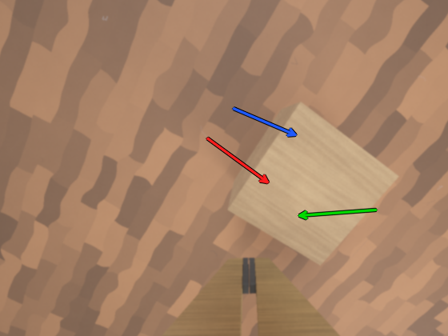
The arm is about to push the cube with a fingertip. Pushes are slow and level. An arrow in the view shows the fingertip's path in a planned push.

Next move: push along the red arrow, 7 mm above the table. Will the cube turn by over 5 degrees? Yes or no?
Yes
